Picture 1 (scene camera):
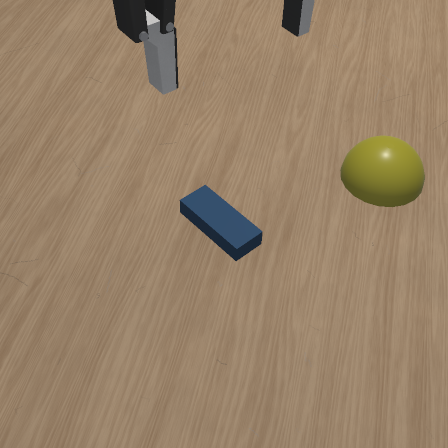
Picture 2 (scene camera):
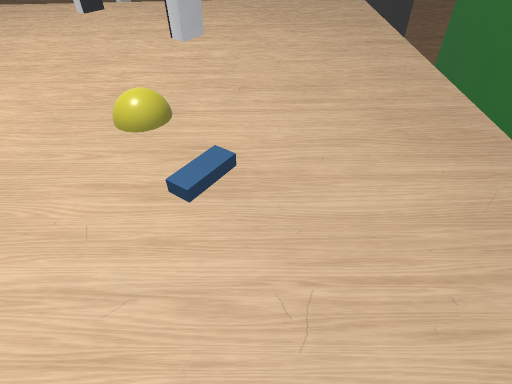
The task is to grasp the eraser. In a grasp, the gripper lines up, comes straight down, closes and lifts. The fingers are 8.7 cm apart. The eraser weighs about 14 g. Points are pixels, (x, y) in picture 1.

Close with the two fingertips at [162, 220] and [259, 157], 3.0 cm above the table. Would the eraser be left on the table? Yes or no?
Yes
